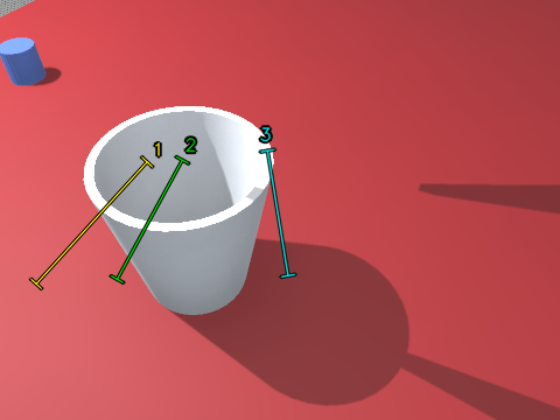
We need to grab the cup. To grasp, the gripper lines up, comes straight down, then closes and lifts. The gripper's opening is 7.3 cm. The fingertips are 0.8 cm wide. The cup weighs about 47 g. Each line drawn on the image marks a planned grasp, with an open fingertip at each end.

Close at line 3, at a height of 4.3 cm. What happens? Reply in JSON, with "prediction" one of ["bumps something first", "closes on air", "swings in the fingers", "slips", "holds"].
{"prediction": "slips"}
